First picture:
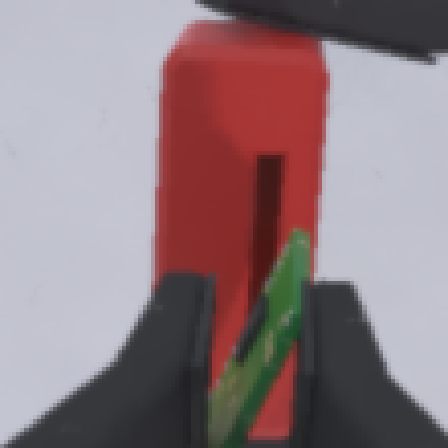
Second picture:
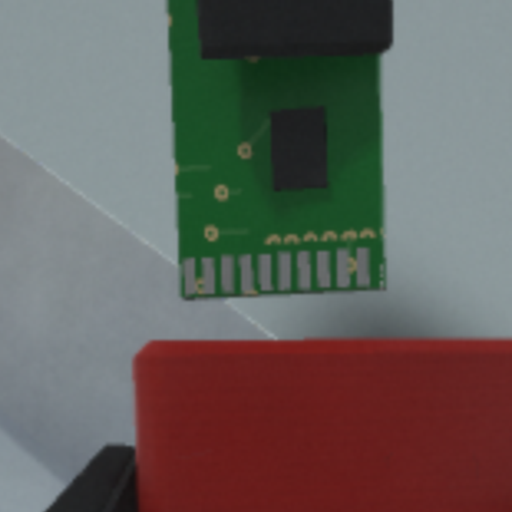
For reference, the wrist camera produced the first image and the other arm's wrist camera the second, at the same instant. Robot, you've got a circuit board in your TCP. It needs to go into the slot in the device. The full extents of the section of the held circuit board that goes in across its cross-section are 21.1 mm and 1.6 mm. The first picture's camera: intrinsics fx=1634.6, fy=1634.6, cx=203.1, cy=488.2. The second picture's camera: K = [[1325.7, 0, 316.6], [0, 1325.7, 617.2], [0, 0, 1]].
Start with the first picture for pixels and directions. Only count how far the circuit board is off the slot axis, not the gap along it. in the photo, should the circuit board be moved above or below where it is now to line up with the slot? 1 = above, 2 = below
1
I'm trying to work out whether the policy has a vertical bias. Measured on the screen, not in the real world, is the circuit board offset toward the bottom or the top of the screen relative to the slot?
Bottom
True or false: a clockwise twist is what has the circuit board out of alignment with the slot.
True
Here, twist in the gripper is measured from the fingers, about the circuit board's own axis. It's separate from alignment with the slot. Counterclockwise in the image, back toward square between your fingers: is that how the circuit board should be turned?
Yes
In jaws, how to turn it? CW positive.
-22°
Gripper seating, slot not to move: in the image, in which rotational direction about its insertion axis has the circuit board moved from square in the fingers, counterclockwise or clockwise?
Clockwise
